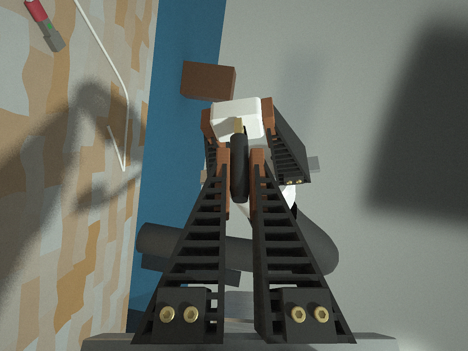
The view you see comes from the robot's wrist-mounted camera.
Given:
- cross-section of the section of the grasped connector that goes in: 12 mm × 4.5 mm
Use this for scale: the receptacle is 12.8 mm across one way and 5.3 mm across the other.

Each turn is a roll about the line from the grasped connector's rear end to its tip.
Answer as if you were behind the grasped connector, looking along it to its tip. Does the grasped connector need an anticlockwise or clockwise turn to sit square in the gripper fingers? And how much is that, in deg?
11° clockwise
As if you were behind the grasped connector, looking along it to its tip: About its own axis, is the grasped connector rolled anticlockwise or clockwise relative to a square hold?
Anticlockwise
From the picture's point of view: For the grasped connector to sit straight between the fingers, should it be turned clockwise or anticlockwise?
Clockwise
